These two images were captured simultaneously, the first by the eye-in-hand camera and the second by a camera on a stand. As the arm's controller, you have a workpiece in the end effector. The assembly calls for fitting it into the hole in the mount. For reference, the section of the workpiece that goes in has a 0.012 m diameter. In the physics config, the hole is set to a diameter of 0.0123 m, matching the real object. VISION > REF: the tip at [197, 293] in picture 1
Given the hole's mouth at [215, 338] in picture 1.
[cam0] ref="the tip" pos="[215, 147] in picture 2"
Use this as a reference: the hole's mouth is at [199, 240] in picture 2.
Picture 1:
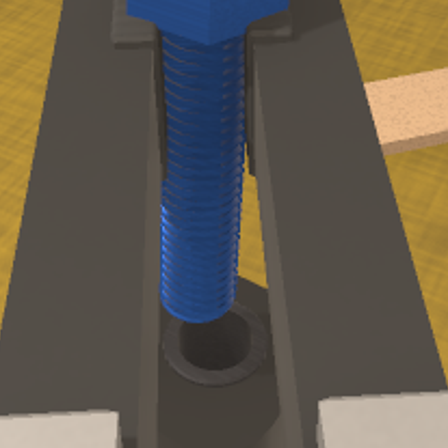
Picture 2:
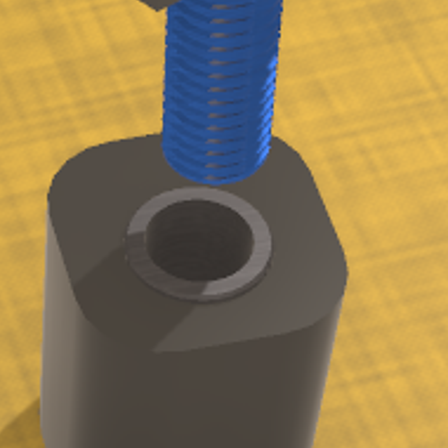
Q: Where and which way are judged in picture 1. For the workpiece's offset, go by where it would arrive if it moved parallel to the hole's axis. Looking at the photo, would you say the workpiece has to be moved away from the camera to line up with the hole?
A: Yes
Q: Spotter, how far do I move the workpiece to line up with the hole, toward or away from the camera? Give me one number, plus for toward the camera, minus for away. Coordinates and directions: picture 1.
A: -1.3 mm
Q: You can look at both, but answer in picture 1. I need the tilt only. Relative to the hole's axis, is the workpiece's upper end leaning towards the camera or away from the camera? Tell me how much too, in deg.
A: towards, 1 degree
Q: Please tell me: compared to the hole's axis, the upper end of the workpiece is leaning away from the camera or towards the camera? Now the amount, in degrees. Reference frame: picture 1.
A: towards, 1 degree
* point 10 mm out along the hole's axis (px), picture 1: [214, 296]
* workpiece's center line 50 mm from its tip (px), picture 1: [205, 27]
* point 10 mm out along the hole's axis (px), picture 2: [206, 180]
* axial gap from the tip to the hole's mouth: 12.2 mm
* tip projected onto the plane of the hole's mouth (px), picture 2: [206, 221]
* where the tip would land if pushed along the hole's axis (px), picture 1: [198, 345]
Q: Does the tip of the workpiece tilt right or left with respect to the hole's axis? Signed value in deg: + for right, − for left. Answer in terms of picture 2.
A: +2
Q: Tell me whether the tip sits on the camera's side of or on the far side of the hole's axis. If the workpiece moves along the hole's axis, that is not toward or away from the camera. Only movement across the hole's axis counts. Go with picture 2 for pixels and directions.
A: far side
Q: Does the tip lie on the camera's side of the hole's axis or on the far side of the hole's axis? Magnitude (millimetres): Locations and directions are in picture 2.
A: far side, 2.9 mm
